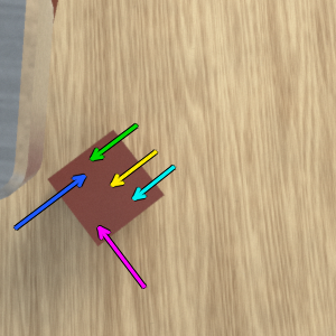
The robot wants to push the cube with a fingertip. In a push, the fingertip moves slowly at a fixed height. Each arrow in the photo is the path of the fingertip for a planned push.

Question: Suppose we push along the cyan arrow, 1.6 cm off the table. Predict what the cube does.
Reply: It slides, and turns clockwise by about 20° (seen from above).

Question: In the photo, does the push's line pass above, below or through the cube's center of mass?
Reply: Below it

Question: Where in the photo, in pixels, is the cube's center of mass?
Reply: (104, 190)

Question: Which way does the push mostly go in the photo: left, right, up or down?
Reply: left

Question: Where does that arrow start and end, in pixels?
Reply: From (173, 167) to (134, 198)
